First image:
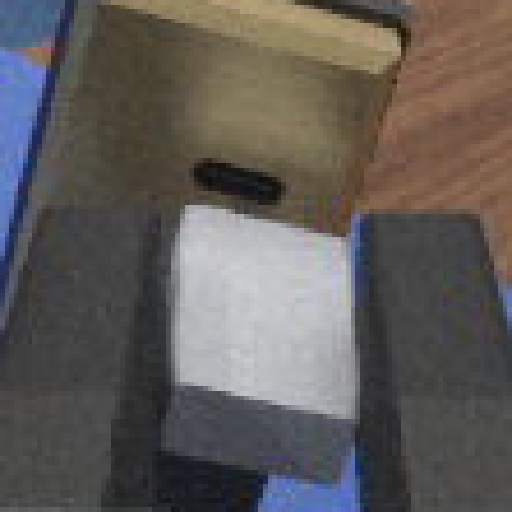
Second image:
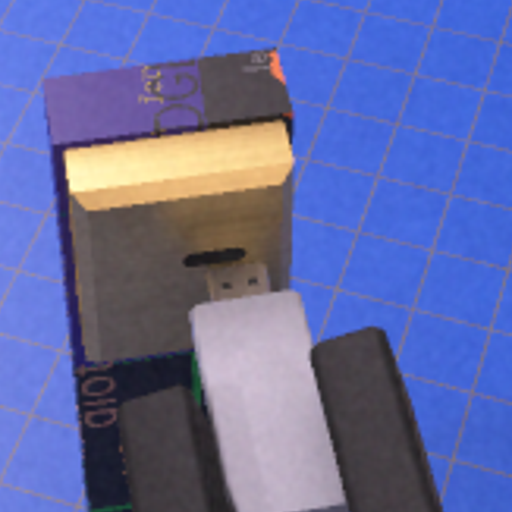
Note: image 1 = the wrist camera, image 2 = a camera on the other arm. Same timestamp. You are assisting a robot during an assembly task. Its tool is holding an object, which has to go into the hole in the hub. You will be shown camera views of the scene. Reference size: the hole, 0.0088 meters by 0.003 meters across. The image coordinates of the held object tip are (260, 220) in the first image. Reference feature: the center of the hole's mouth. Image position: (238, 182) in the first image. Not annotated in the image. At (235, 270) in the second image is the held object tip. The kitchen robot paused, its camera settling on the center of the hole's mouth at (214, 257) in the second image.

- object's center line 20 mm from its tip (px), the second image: (263, 389)
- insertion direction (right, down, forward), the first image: [-0.02, -0.37, 0.93]
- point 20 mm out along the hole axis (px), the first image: (234, 272)
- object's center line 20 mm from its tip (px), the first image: (258, 314)
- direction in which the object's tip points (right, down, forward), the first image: [-0.02, -0.37, 0.93]
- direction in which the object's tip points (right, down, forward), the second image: [-0.16, -0.70, 0.70]
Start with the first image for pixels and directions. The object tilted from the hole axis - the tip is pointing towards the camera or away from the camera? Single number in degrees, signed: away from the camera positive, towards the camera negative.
0.0
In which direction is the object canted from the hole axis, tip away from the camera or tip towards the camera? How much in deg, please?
0.0 degrees
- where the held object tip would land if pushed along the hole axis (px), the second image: (235, 267)
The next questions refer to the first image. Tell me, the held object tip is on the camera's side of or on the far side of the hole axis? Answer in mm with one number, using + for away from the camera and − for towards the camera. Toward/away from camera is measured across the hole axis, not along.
+3.5
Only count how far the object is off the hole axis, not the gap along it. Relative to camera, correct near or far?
Near
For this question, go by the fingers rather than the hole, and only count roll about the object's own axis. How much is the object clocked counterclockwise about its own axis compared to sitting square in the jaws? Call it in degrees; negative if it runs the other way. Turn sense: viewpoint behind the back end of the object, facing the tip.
-13.7
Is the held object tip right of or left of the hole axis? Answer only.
right
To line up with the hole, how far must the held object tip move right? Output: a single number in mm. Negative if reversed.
-2.1
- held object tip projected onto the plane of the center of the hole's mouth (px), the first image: (260, 218)
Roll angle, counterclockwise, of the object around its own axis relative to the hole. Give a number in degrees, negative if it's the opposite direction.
+1.3
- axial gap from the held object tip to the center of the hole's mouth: 0.5 mm
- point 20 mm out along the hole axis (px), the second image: (241, 377)
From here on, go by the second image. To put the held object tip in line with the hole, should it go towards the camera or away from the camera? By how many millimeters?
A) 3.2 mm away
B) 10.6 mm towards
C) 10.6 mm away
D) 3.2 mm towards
D
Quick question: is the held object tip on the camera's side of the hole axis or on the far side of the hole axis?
far side
